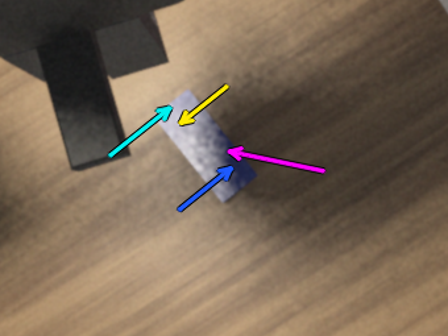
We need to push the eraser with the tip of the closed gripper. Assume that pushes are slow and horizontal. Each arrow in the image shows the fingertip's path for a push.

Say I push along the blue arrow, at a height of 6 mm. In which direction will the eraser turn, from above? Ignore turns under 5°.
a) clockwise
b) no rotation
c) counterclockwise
c
